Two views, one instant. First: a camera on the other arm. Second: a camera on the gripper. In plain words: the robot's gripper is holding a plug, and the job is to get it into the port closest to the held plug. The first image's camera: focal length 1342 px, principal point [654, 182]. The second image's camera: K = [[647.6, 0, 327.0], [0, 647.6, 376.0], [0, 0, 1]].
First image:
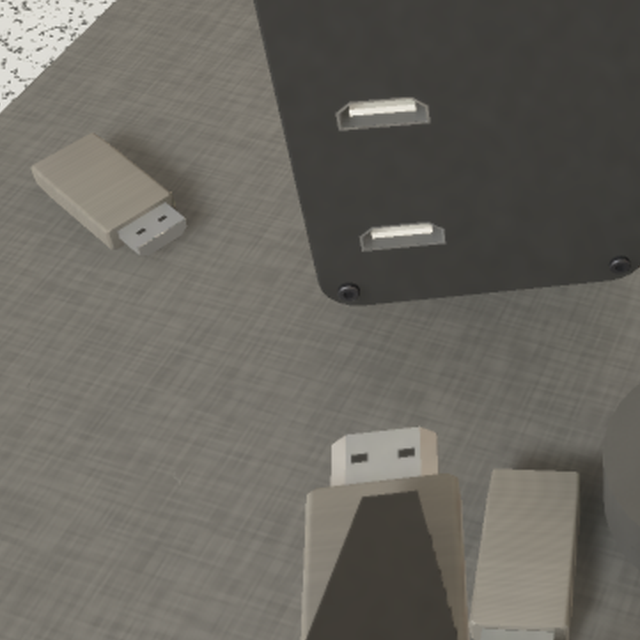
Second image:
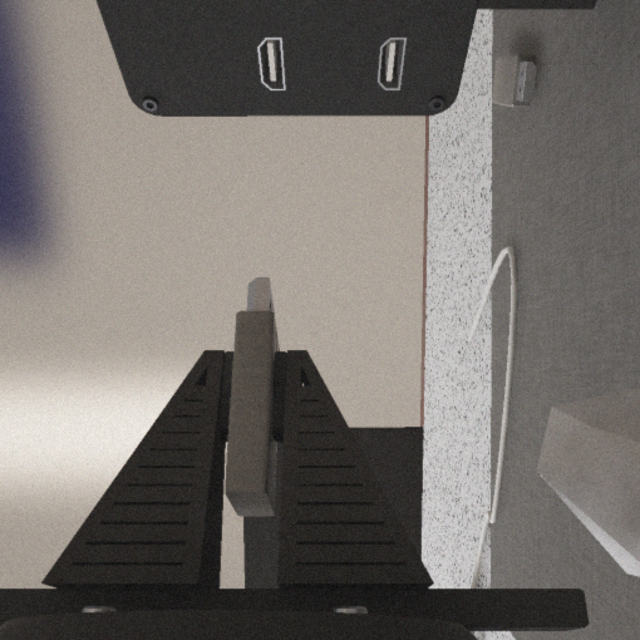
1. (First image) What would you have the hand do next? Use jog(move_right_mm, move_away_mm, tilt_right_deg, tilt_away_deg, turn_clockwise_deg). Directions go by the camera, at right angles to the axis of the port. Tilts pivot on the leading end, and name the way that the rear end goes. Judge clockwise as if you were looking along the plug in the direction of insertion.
jog(0.2, -0.1, 0, 0, 0)
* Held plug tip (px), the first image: [384, 439]
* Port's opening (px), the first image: [382, 113]
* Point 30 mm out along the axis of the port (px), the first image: [383, 237]
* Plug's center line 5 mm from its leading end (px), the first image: [385, 469]
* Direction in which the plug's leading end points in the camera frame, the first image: [-0.15, -0.68, 0.72]
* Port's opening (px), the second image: [271, 65]
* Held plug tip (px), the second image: [261, 295]
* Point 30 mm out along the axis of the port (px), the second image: [267, 155]
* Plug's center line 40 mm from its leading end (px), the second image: [252, 480]
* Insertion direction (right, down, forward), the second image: [0.00, -0.91, 0.42]
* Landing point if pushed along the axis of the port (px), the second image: [272, 65]
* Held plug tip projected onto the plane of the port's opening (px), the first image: [381, 113]

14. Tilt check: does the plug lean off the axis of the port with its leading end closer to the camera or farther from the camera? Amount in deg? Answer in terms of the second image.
0.0°
